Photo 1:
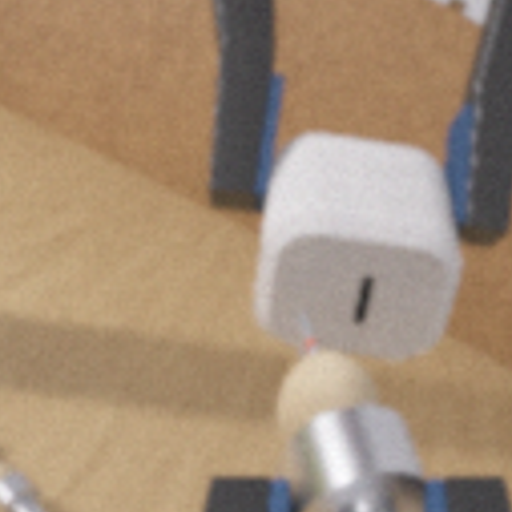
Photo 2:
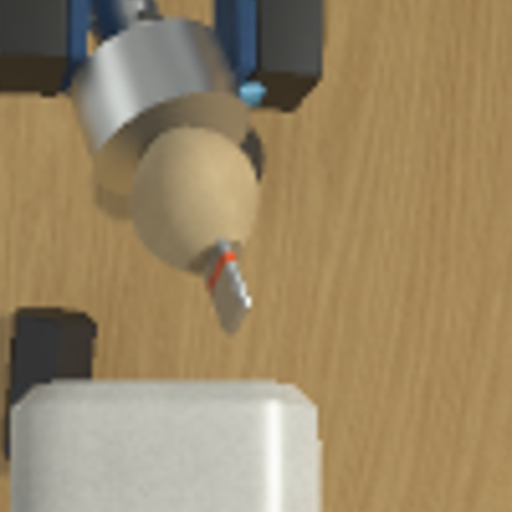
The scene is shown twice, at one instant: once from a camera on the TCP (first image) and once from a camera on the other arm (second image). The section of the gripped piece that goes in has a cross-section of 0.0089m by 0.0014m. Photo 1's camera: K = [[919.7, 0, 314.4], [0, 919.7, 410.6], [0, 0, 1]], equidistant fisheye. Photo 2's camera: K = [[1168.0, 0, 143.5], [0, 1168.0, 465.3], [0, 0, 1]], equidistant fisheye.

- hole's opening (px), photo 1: (363, 300)
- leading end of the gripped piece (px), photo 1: (301, 332)
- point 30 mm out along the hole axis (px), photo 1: (367, 442)
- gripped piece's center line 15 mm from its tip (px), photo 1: (329, 416)
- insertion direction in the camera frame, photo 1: [0.02, -0.68, 0.73]
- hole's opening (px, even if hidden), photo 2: (152, 395)
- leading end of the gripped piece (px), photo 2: (238, 320)
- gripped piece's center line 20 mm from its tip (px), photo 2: (177, 157)
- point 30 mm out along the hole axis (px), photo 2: (152, 115)
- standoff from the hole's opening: 8.0 mm
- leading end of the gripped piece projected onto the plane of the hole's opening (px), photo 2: (238, 397)
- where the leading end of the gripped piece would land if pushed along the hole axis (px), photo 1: (303, 300)
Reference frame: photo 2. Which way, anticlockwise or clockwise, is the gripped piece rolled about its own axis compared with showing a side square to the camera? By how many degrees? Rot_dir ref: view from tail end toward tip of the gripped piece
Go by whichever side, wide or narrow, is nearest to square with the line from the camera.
Unclear from this view: somewhere between 9.0° anticlockwise and 38.0° anticlockwise. A closer look or another angle would help.
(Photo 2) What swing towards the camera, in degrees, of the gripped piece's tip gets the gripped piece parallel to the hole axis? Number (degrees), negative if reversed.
-8.6
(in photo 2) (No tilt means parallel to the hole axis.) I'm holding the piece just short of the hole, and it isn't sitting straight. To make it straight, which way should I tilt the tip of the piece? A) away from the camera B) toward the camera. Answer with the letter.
A
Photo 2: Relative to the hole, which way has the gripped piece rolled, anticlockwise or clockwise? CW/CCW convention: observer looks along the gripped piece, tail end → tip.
anticlockwise
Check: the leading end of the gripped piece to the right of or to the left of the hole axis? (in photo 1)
left
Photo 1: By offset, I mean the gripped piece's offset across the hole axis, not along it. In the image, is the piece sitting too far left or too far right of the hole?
Left
